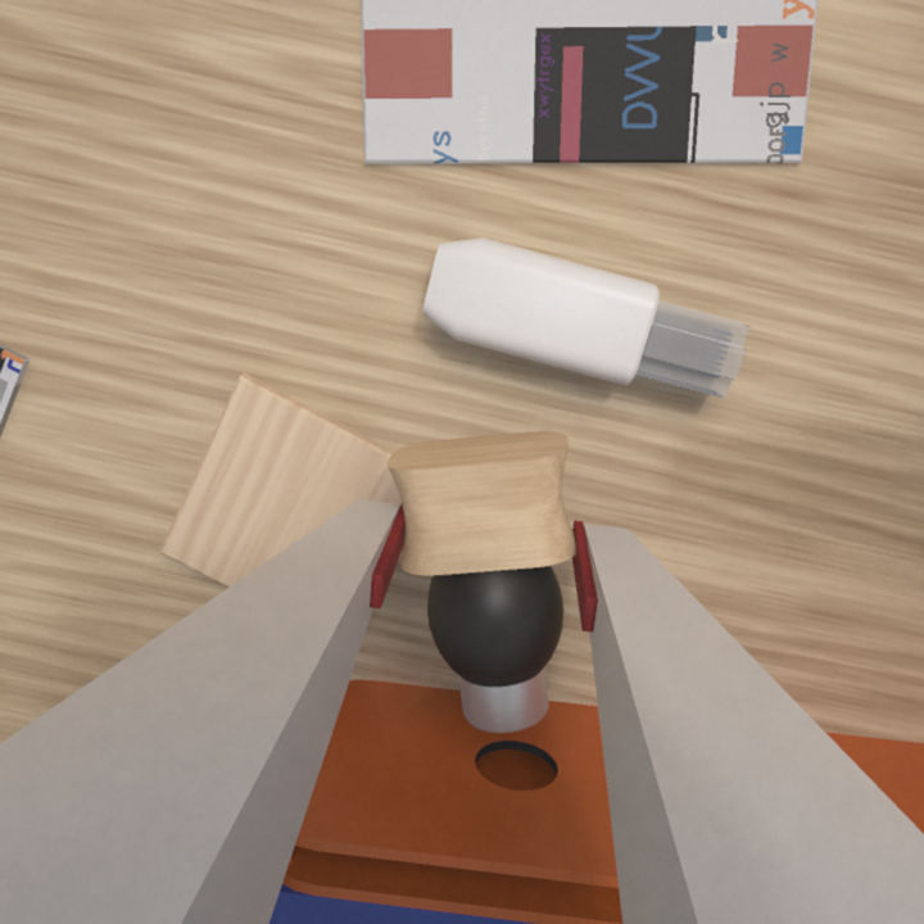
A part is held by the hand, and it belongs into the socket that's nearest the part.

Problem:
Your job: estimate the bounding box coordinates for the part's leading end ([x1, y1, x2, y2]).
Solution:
[465, 689, 546, 732]
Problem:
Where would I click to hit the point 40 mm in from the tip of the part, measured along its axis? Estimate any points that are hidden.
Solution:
(479, 460)
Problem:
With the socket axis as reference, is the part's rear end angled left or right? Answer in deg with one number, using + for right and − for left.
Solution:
-11
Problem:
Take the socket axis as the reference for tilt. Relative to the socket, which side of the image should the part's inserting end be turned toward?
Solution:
Left
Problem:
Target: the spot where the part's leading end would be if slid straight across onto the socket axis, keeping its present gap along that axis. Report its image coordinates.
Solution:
(524, 698)
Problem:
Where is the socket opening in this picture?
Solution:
(516, 764)
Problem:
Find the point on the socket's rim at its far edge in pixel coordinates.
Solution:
(518, 741)
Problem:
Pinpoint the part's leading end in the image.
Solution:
(506, 710)
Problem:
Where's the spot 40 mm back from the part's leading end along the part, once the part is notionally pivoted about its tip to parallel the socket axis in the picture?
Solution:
(535, 461)
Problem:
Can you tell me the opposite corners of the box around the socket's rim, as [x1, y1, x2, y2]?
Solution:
[475, 740, 557, 790]
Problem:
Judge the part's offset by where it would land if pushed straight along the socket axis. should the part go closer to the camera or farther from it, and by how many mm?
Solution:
farther from the camera, 4.4 mm
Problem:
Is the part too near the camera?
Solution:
Yes
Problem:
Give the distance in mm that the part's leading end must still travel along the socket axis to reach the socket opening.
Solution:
12.1 mm
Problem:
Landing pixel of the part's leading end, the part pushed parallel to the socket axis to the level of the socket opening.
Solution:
(498, 778)
